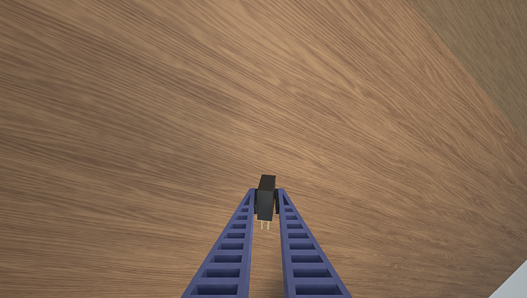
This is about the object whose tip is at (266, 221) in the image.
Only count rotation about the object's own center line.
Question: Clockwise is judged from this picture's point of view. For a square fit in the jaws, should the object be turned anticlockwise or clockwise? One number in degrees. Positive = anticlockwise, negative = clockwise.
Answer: 8
